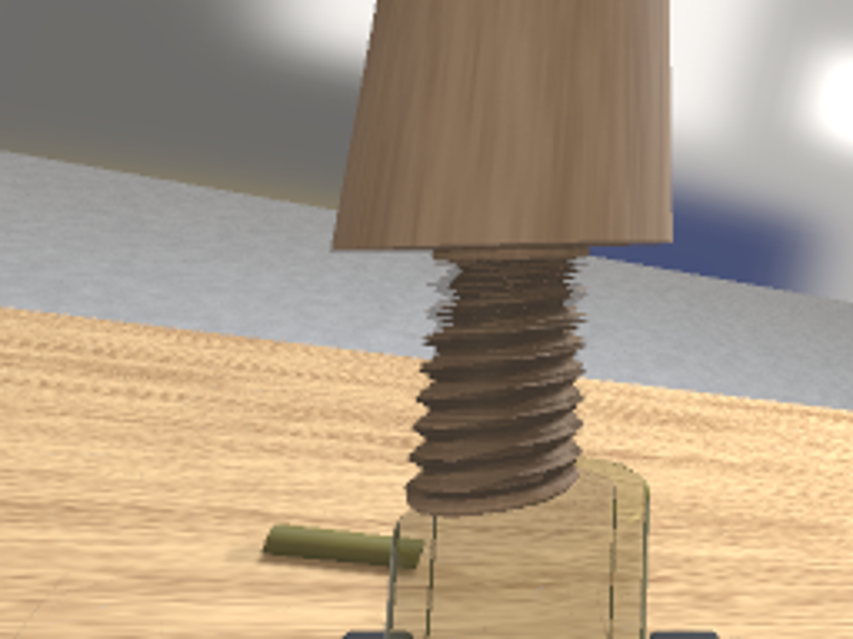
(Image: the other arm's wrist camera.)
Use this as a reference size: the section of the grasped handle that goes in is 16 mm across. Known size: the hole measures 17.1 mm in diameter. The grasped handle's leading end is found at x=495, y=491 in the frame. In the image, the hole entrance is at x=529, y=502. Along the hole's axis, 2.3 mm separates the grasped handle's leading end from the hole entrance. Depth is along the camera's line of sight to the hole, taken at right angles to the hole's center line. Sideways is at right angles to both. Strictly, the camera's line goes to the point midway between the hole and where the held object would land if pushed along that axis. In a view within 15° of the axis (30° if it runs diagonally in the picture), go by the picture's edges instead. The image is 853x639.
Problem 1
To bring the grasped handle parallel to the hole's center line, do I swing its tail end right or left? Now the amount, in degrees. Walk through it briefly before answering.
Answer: Tip at x=495, y=491
30 mm back along its center line: x=520, y=178
If it were straight, that would be at x=513, y=177
The difference has a component of 5.6 px right
At about 10.26 px/mm, that's 5.6 / 10.26 = 0.5 mm
Its tail end leans asin(0.5 / 30) = 1° that way, so its tip points left
So: 1° left
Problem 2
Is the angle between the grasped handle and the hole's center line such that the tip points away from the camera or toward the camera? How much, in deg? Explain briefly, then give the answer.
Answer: If it were straight, the grasped handle would be seen about 69° from end-on
It's seen about 76° from end-on
Its tail end leans 76 - 69 = 7° away from the camera, so its tip points toward the camera
So: 7° toward
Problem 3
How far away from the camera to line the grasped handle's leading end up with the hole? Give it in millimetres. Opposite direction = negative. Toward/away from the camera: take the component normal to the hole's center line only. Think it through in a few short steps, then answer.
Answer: Tip at x=495, y=491, hole at x=529, y=502
Gap along the axis ≈ 2.3 mm
Pushed straight in, it lands at x=494, y=516
Its miss has a component of 8.6 px toward the camera
Scale that way ≈ 4.54 px/mm
Offset = 8.6 / 4.54 = 1.9 mm
So: 1.9
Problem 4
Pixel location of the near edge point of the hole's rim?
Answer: x=528, y=544
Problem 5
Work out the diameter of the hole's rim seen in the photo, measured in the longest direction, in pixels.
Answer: 186
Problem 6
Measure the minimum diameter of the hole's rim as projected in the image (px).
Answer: 74
